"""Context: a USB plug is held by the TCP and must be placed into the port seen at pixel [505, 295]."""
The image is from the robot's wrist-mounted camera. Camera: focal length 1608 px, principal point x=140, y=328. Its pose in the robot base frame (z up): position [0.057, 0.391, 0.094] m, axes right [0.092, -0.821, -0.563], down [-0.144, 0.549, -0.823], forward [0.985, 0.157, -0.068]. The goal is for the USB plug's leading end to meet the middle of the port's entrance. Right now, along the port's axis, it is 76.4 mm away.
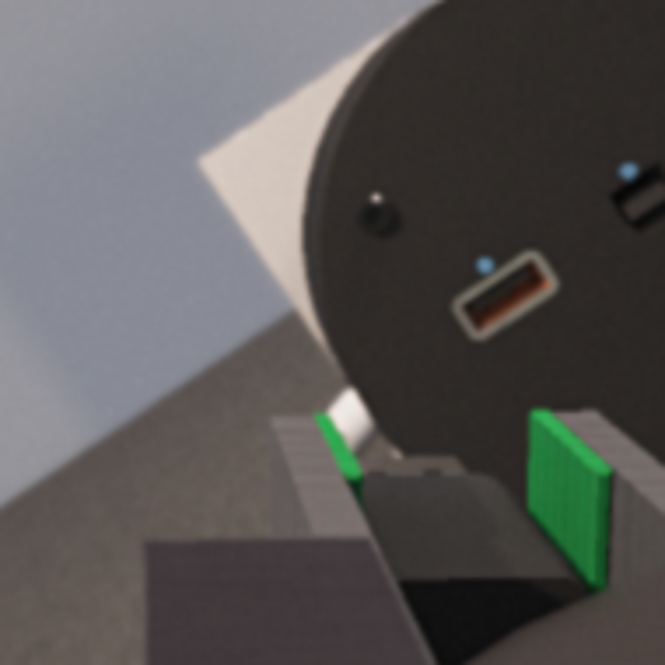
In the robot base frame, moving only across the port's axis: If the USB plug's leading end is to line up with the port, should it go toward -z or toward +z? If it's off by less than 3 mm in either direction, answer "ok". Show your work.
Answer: Move to the right ≈ 24.4 mm, along [0.05, -0.82, -0.56]
Move toward the bottom of the picture ≈ -11.2 mm, along [-0.04, 0.56, -0.83]
z: 24.4 × -0.56 + -11.2 × -0.83 = -4.4 mm
Answer: -z
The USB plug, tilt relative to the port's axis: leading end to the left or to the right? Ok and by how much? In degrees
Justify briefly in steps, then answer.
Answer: Leading end at x=394, y=479
30 mm back along its center line: x=456, y=583
If it were straight, that would be at x=438, y=556
The difference has a component of 18.7 px to the right
At about 12.8 px/mm, that's 18.7 / 12.8 = 1.5 mm
Its tail end leans asin(1.5 / 30) = 3° that way, so its leading end points to the left
Answer: 3° left
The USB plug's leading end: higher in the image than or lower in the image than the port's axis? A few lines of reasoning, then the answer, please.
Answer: Leading end at x=394, y=479, port at x=505, y=295
Gap along the axis ≈ 76.4 mm
Pushed straight in, it lands at x=332, y=372
Its miss has a component of 77.3 px toward the bottom of the picture
Scale that way ≈ 6.92 px/mm
Offset = 77.3 / 6.92 = 11.2 mm
Answer: lower
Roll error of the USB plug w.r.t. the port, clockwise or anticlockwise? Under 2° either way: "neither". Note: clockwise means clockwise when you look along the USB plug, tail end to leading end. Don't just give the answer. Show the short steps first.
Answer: Across its leading end, its midline runs from x=332, y=480 to x=455, y=478
Matched to the port, that would run from x=342, y=513 to x=446, y=445
So it's rolled about 34° clockwise
Answer: clockwise
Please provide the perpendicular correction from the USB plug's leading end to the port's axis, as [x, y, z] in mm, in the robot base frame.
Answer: [1.7, -26.4, -4.5]
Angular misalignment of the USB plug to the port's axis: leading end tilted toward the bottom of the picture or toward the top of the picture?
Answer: up
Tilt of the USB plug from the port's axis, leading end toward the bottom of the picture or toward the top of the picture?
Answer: up
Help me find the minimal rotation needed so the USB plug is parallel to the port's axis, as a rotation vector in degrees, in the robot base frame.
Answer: [0, 5, 0]
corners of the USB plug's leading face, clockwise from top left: x=332, y=458, x=456, y=456, x=455, y=500, x=332, y=502
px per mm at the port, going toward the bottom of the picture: 7.0
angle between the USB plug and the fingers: 0°
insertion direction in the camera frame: [0.04, -0.11, 0.99]
